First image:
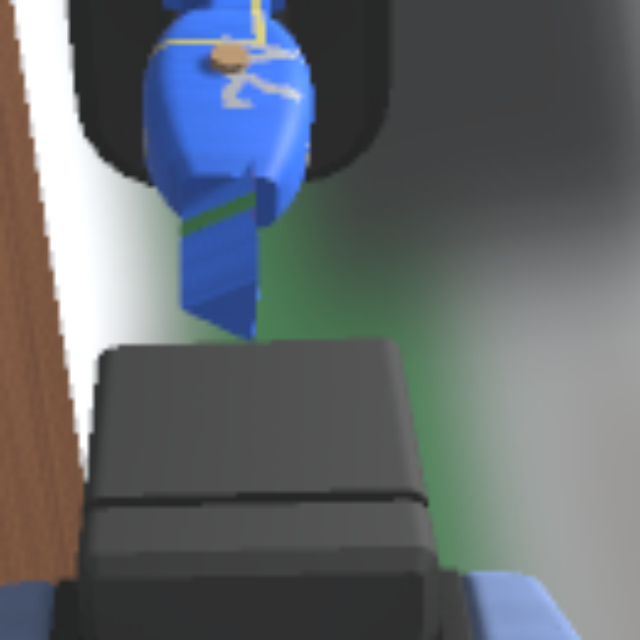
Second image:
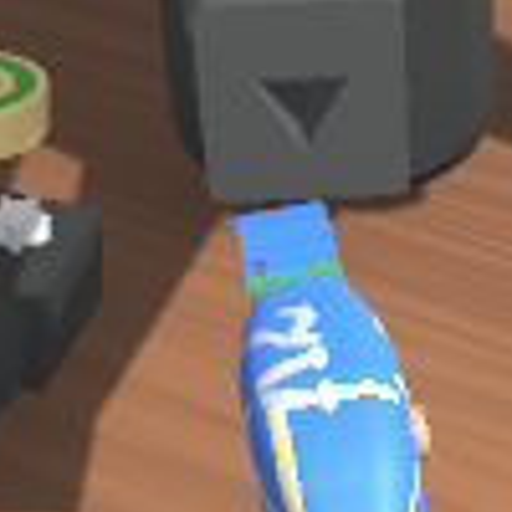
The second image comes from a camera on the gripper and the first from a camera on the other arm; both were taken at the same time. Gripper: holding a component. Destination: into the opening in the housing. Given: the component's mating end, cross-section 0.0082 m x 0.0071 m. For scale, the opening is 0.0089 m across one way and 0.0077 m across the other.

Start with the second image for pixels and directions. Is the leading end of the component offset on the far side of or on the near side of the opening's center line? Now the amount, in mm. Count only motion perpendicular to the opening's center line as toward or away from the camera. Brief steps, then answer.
The second image: leading end at (283, 229), opening at (302, 103)
The first image: leading end at (231, 311), opening at (251, 453)
Let g be the gap along the axis, d the offset away from the second image's camera, and s the offset to the right in the second image
s ≈ -1.5 mm
In the second image it looks 11.8 mm out along the axis: 0.46 g + 0.89 d + 0.01 s = 11.8
In the first image it looks 13.0 mm out along the axis: 0.63 g - 0.08 d + 0.77 s = 13.0
Solving: g = 22.7 mm, d = 1.6 mm
So: 1.6 mm to the far side

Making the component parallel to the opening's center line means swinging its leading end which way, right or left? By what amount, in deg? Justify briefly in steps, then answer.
Leading end at (283, 229)
30 mm back along its center line: (326, 428)
If it were straight, that would be at (273, 433)
The difference has a component of 52.8 px right
At about 12.87 px/mm, that's 52.8 / 12.87 = 4.1 mm
Its rear end leans asin(4.1 / 30) = 8° that way, so its leading end points left
So: 8 deg right

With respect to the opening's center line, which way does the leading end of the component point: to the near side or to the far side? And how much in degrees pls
1 deg to the far side

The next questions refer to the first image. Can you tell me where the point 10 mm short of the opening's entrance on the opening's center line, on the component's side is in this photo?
(248, 378)

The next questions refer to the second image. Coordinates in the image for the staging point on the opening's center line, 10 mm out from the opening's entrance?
(301, 150)

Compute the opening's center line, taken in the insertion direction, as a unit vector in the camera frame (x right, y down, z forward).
[0.04, -0.48, 0.88]

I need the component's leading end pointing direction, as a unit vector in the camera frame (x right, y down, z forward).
[-0.10, -0.47, 0.88]

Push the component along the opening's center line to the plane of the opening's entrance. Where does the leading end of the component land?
(288, 116)

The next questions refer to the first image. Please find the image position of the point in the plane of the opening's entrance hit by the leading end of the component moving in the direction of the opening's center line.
(234, 470)

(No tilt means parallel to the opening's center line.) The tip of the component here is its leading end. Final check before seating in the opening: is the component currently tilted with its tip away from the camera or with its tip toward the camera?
It is tilted with its tip 8° away from the camera.

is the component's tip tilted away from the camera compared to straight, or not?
yes
